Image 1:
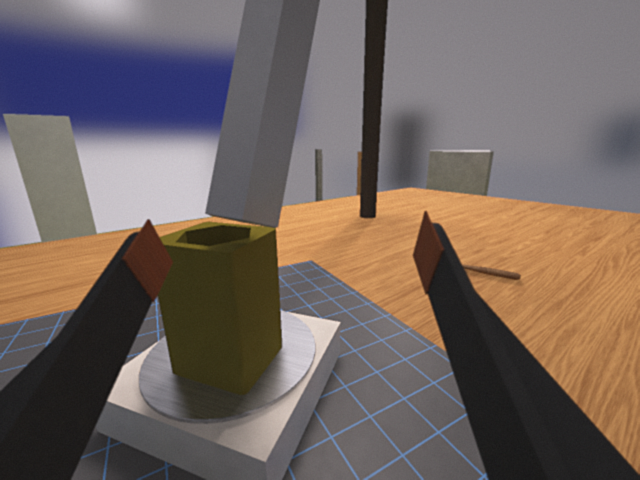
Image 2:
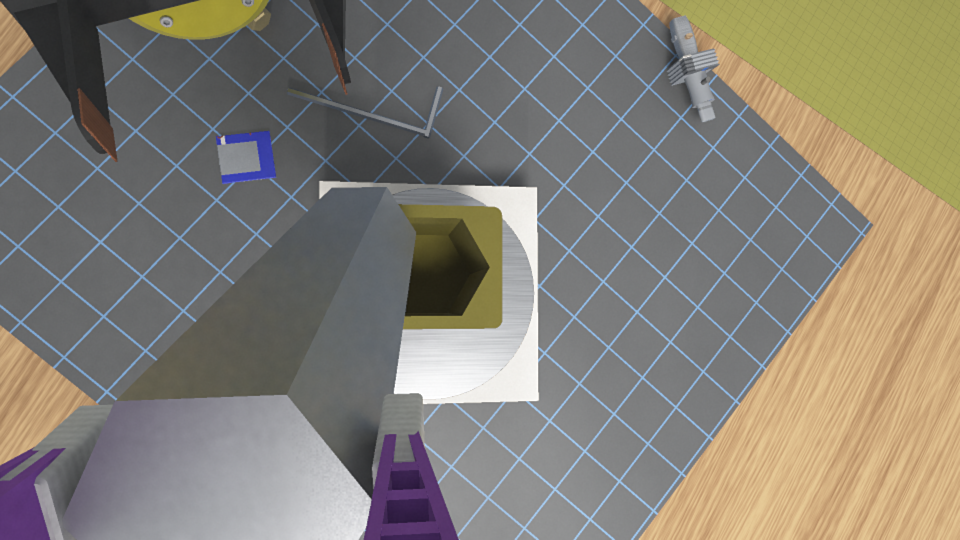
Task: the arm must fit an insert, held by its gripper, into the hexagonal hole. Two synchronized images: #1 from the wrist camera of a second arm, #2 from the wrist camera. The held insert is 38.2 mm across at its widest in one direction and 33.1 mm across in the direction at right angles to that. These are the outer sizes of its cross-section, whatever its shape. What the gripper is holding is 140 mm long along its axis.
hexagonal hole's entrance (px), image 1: (216, 234)
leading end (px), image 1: (242, 221)
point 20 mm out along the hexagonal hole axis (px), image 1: (211, 199)
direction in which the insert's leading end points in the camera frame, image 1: [-0.18, 0.98, -0.02]
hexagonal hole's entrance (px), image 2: (433, 266)
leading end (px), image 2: (362, 233)
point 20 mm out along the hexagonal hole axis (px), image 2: (437, 263)
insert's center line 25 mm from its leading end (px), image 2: (352, 253)
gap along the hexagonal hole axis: 1.2 cm
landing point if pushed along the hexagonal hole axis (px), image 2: (364, 237)
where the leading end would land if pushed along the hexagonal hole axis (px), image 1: (245, 244)
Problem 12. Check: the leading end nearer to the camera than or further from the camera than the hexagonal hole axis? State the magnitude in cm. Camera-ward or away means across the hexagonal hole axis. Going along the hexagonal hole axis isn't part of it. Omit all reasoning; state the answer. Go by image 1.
nearer, 2.5 cm
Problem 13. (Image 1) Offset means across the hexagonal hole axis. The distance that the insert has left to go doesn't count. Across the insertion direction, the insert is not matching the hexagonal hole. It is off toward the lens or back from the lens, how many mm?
Toward the lens, 25 mm.
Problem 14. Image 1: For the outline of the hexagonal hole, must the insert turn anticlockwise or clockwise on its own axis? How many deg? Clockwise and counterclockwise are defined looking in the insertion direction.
clockwise, 2°
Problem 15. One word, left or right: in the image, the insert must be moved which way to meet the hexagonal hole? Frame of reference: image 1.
left
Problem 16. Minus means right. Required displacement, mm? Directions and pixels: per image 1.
14 mm
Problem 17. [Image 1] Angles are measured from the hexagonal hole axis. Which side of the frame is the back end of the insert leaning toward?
Right
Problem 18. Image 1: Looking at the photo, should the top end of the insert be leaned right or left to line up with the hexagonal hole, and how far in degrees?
Left, 16°
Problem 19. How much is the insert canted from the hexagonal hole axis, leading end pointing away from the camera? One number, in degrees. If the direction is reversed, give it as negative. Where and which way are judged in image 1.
-15
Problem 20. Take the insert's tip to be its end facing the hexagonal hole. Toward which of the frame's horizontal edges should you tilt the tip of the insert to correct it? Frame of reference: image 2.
Toward the bottom edge
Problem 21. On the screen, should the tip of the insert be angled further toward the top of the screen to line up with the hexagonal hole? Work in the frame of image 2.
No
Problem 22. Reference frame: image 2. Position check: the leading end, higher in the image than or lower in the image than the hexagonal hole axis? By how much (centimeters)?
higher, 1.1 cm
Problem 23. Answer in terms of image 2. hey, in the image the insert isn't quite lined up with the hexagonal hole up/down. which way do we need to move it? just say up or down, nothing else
down
